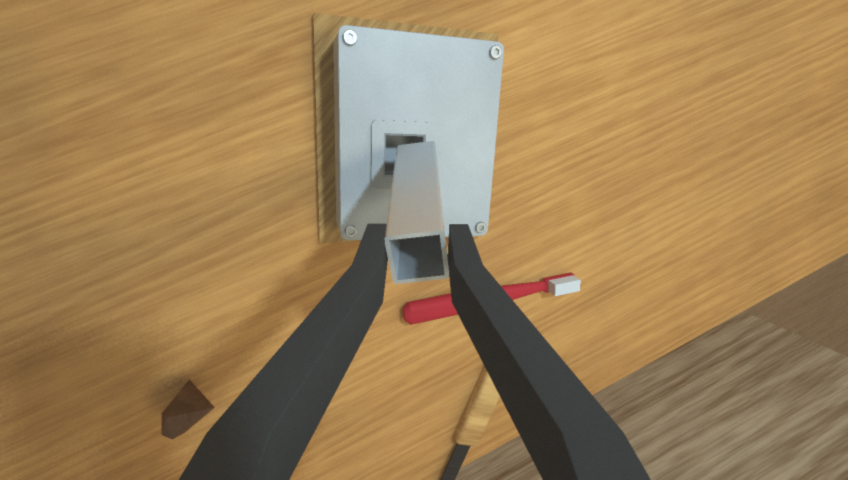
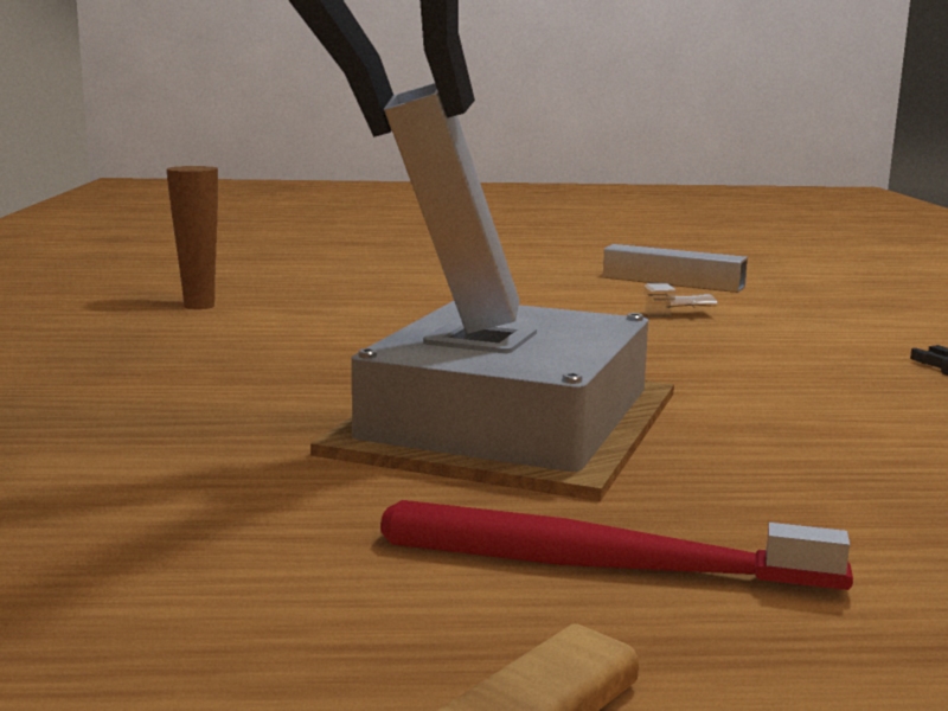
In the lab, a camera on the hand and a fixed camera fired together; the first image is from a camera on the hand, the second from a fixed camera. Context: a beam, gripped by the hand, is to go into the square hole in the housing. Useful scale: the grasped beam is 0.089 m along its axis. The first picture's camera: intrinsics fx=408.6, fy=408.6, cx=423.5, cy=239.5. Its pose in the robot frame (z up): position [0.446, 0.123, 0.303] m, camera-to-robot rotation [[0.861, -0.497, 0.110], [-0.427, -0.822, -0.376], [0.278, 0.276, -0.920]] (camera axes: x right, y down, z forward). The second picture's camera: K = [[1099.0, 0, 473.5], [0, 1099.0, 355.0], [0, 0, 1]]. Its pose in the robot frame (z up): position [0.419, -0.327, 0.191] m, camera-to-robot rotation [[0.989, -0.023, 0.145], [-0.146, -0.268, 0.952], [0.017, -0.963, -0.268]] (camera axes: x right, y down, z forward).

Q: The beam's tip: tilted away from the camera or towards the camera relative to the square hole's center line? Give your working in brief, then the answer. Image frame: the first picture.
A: Tip at (418,161)
50 mm back along its center line: (418,205)
If it were straight, that would be at (450,173)
The difference has a component of 16.5 px towards the camera
At about 2.26 px/mm, that's 16.5 / 2.26 = 7.3 mm
Its rear end leans asin(7.3 / 50) = 8° that way, so its tip points away from the camera
Final answer: Away
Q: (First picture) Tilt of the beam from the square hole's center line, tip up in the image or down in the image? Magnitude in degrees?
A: 20 degrees up
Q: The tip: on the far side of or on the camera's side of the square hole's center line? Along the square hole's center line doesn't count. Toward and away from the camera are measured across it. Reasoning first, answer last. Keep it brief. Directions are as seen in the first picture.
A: The first picture: tip at (418,161), square hole at (404,155)
The second picture: tip at (493,316), square hole at (481,333)
Let g be the gap along the axis, d the offset away from the first picture's camera, and s the offset downward in the first picture
s ≈ 0.3 mm
In the first picture it looks 7.6 mm out along the axis: 0.25 g + 0.97 d = 7.6
In the second picture it looks 6.5 mm out along the axis: 0.97 g - 0.15 d - 0.19 s = 6.5
Solving: g = 7.7 mm, d = 5.9 mm
Final answer: Far side
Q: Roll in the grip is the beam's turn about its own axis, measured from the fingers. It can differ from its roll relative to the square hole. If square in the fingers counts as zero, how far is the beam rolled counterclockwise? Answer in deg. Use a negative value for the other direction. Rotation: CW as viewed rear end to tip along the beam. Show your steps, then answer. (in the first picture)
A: Across its tip, its midline runs from (399,163) to (437,159)
Square in the fingers, that would run from (399,161) to (437,161)
So it's rolled about 8° counterclockwise
Final answer: +8
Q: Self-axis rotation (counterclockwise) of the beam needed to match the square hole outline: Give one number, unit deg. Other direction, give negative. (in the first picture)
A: -12
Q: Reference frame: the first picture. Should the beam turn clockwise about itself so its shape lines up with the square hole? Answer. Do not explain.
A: Yes
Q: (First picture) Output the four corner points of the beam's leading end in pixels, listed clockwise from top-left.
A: (396,145), (435,140), (439,176), (402,181)
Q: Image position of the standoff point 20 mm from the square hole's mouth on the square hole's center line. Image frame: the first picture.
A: (414,159)
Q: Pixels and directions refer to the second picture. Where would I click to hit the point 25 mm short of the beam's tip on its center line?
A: (472,258)
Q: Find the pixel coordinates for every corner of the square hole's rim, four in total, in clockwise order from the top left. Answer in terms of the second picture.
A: (446,336), (465,324), (514,329), (497,342)
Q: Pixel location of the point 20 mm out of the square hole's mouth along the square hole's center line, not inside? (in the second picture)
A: (482,282)
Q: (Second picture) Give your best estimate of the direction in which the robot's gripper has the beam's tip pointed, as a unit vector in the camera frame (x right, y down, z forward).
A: [0.31, 0.85, 0.42]
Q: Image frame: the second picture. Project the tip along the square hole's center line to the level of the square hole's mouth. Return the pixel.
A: (492,335)
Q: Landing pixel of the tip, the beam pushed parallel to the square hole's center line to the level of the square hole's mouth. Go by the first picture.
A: (414,160)
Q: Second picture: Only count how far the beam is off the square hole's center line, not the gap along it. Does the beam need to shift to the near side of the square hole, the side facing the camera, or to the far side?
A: far
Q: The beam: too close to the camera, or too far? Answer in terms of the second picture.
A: Too close
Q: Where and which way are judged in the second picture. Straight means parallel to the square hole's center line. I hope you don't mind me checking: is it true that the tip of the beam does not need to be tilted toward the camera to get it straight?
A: No
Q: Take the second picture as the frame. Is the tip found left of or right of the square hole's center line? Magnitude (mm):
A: 4.4 mm right
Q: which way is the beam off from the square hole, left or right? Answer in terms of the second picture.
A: right
